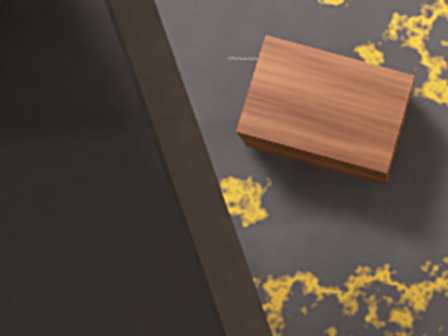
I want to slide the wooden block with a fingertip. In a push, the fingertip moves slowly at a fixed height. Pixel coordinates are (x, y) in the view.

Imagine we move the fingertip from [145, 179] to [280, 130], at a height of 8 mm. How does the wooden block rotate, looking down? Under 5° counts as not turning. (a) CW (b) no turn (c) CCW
b
